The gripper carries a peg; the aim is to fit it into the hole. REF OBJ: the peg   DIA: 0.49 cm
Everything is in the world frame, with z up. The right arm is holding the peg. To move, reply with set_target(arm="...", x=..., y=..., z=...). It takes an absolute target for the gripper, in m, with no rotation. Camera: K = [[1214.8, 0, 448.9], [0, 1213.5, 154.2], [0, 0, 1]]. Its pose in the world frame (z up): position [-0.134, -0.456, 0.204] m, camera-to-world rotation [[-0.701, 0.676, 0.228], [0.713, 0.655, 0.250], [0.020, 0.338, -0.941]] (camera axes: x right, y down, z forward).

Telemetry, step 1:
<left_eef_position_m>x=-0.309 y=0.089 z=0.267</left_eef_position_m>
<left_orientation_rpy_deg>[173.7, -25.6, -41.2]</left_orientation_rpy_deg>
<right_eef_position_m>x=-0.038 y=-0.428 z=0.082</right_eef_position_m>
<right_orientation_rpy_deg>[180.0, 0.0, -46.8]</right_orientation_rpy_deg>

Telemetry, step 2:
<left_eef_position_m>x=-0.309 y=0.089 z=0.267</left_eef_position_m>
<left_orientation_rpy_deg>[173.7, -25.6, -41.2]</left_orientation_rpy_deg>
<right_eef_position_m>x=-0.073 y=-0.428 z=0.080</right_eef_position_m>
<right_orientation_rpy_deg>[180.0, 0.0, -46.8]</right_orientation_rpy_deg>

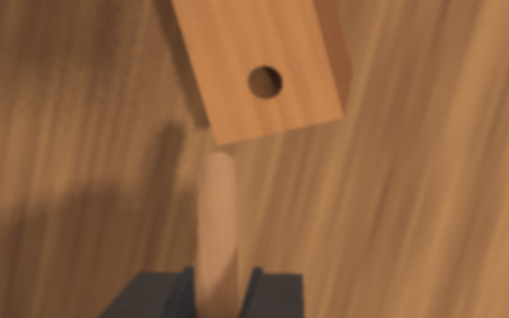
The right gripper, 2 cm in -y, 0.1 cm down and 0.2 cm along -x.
set_target(arm="right", x=-0.075, y=-0.448, z=0.079)
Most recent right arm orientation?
[180.0, 0.0, -46.8]
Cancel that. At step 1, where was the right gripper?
x=-0.038 y=-0.428 z=0.082
